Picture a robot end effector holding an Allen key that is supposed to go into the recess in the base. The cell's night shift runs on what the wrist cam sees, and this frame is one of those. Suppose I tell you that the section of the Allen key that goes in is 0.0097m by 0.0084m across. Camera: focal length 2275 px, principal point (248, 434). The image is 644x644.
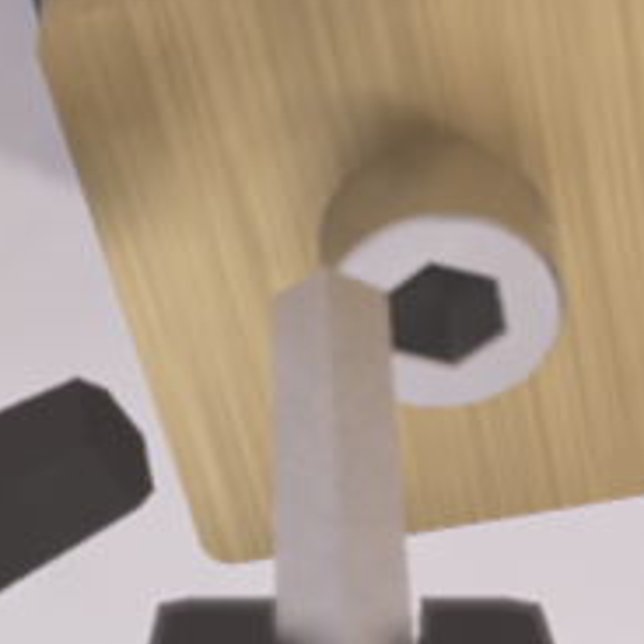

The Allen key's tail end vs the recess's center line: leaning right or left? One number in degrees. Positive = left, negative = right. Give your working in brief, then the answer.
Tip at (330, 315)
30 mm back along its center line: (343, 600)
If it were straight, that would be at (343, 600)
The difference has a component of 0.0 px left
At about 15.77 px/mm, that's 0.0 / 15.77 = 0.0 mm
Its tail end leans asin(0.0 / 30) = 0° that way
Answer: 0
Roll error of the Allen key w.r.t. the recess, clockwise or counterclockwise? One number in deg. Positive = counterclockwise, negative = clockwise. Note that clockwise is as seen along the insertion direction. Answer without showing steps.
-8
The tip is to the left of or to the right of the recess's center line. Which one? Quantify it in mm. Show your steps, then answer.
Tip at (330, 315), recess at (442, 317)
Gap along the axis ≈ 7.5 mm
Pushed straight in, it lands at (327, 255)
Its miss has a component of 109.9 px left
Scale that way ≈ 13.04 px/mm
Offset = 109.9 / 13.04 = 8.4 mm
Answer: left, 8.4 mm
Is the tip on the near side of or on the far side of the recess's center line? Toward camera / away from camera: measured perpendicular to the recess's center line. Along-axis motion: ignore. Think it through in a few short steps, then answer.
Tip at (330, 315), recess at (442, 317)
Gap along the axis ≈ 7.5 mm
Pushed straight in, it lands at (327, 255)
Its miss has a component of 70.4 px to the near side
Scale that way ≈ 10.48 px/mm
Offset = 70.4 / 10.48 = 6.7 mm
Answer: near side
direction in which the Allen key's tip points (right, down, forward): [0.00, -0.64, 0.77]
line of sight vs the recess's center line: 37°
